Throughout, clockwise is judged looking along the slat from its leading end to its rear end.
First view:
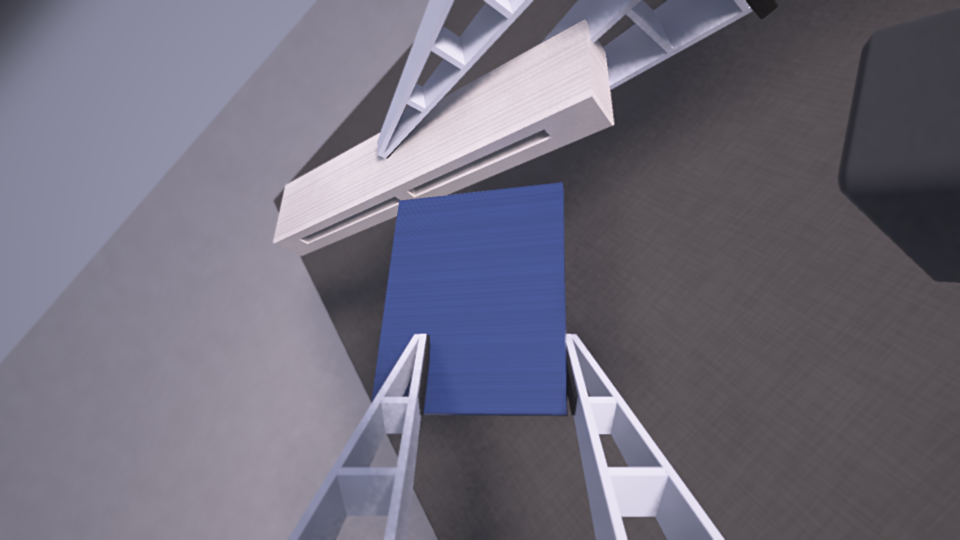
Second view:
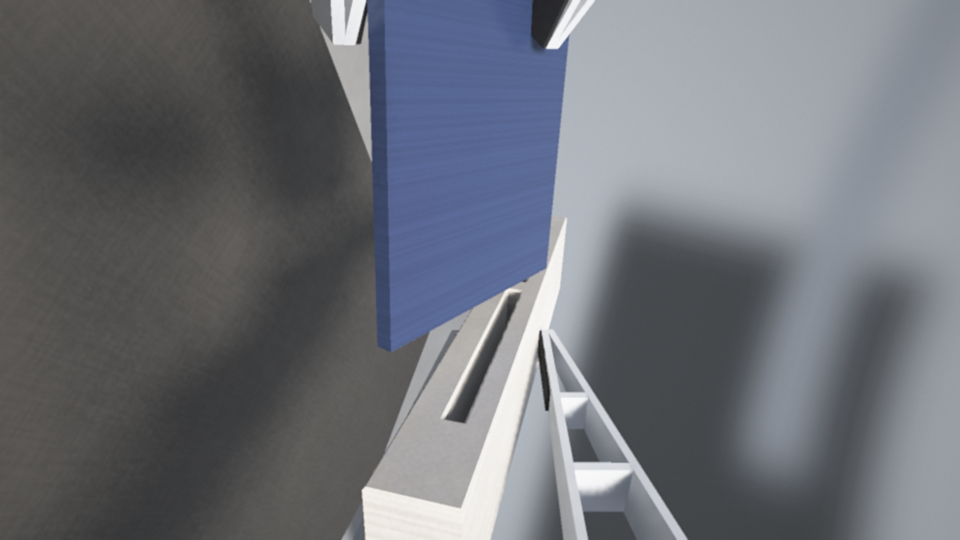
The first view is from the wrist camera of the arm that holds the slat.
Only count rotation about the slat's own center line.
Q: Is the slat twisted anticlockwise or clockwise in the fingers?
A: Clockwise
